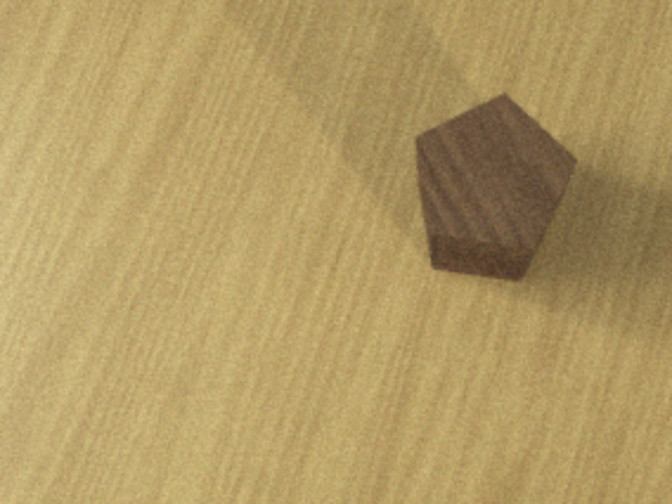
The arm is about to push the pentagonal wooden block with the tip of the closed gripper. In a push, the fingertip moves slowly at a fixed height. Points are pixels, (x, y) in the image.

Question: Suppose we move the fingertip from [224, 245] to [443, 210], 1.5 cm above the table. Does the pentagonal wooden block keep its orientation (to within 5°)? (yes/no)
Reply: yes

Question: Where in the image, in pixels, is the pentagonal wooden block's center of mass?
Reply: [488, 196]
